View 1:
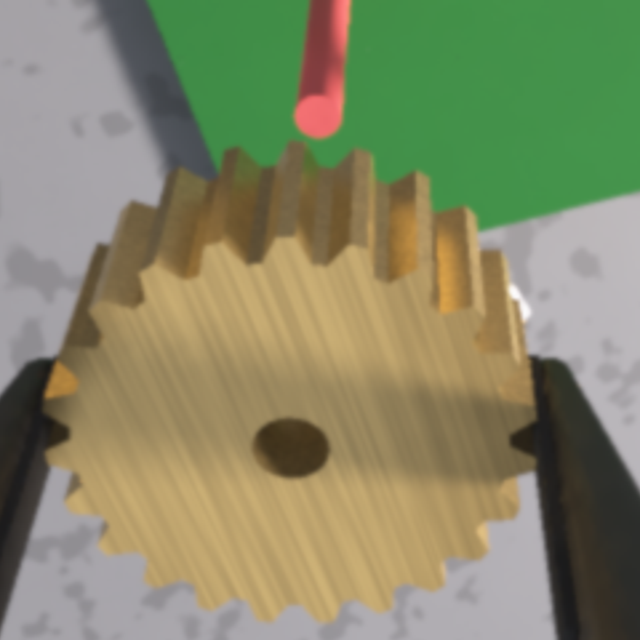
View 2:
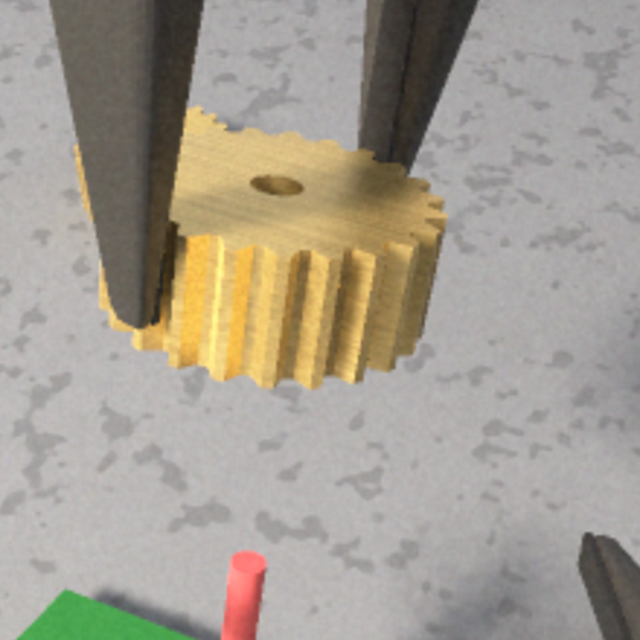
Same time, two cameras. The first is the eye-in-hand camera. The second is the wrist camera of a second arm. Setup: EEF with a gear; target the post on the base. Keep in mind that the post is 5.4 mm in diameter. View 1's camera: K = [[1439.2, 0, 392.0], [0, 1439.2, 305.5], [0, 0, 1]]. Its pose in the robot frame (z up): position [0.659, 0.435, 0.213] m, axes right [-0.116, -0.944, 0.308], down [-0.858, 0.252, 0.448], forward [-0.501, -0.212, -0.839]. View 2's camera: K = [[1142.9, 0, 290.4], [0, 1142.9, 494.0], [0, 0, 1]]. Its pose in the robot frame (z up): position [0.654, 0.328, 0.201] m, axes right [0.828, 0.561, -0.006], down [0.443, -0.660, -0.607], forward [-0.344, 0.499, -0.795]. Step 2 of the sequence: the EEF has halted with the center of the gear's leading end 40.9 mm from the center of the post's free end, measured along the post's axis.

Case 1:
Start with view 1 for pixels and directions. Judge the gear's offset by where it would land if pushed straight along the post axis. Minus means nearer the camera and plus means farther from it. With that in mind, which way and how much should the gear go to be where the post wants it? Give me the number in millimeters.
-3.2 mm

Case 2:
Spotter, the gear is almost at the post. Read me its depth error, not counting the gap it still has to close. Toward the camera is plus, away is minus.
-3.2 mm
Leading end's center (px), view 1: [301, 339]
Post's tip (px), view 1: [318, 116]
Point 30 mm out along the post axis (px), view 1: [305, 250]
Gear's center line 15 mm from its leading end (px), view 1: [291, 439]
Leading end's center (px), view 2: [262, 306]
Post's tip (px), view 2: [248, 562]
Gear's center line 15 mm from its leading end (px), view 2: [275, 194]
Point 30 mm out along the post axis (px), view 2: [271, 388]
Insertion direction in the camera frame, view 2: [-0.12, 0.81, 0.58]
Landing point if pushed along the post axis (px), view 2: [232, 552]
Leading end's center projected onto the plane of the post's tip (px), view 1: [319, 141]
